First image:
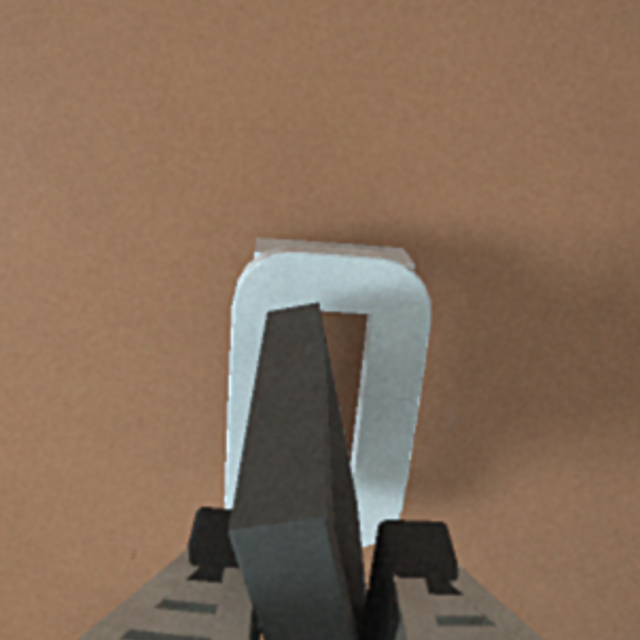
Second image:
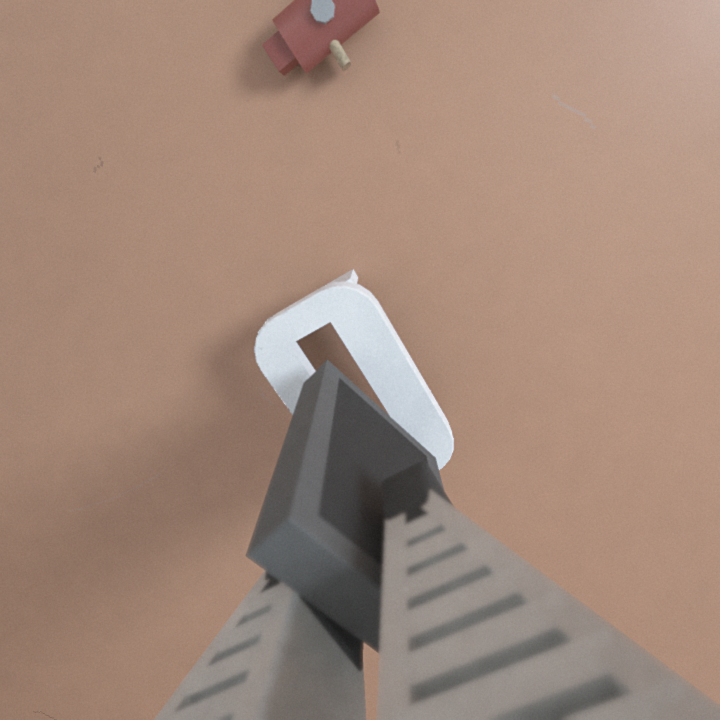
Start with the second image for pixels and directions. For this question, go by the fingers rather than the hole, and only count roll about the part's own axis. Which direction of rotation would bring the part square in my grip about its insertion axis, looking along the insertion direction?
Clockwise

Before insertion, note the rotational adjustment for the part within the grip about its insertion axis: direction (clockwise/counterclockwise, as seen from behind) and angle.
Clockwise, 15°

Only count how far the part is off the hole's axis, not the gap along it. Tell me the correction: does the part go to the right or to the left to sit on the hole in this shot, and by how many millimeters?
To the left, 5.8 millimeters

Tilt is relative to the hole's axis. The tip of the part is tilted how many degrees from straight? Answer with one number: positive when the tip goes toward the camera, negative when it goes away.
-2°

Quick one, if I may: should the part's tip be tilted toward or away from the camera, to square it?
Toward

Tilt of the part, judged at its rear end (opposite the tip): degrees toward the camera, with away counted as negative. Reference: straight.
2°

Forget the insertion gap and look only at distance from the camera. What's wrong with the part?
Too far from the camera.

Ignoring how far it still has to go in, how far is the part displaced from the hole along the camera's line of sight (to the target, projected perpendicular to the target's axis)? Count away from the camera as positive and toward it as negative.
+2.8 mm

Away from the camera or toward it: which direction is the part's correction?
Toward the camera.

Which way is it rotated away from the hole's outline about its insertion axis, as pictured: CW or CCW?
CCW

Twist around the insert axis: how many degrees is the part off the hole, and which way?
15°, counterclockwise

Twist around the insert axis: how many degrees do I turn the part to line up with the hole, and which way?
15°, clockwise
